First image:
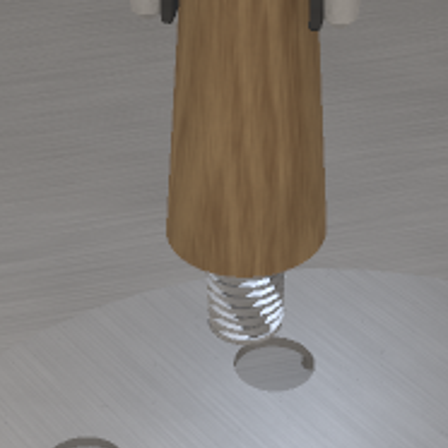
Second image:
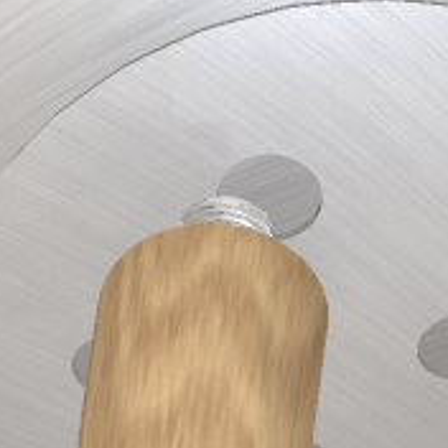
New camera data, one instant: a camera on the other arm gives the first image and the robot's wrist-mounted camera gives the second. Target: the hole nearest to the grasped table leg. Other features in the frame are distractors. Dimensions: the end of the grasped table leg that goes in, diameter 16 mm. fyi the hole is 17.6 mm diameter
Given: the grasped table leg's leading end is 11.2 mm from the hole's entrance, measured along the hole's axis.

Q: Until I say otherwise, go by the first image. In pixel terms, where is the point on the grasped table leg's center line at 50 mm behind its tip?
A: (247, 90)
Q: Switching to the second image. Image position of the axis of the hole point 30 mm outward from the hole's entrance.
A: (265, 297)
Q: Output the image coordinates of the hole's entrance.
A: (269, 199)
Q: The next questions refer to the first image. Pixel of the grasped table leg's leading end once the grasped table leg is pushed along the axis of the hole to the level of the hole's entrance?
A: (243, 362)
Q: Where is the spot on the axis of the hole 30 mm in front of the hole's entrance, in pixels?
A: (281, 246)
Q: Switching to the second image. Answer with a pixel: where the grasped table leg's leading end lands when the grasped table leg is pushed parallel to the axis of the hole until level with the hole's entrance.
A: (229, 205)
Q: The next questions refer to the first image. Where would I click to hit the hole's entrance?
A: (274, 363)
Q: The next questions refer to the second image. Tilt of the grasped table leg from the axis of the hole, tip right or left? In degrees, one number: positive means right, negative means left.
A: 1.1
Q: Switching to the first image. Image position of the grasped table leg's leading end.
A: (245, 322)
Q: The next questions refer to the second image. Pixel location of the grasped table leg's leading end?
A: (225, 236)
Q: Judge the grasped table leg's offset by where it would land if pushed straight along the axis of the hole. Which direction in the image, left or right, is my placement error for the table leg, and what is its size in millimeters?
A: Left, 6.4 mm
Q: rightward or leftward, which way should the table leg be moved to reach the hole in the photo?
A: rightward
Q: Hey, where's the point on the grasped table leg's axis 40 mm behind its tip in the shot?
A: (199, 408)
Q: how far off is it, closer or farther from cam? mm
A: farther, 1.6 mm
